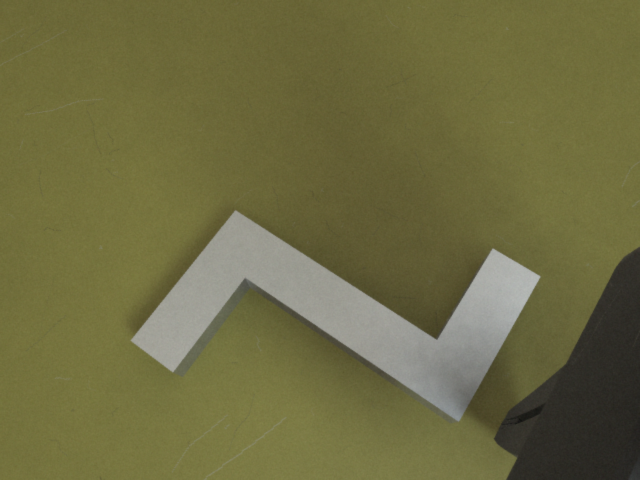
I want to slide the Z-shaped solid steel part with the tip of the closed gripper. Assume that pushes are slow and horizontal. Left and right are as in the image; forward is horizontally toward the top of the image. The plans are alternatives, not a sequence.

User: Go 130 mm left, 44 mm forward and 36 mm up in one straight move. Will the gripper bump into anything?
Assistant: Yes

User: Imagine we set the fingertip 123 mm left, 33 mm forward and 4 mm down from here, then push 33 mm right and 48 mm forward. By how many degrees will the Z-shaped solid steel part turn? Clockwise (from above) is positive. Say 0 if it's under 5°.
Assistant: 9

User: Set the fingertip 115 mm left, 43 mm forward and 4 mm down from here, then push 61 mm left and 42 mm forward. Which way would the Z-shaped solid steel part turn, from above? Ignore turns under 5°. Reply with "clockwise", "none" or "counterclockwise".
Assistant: clockwise
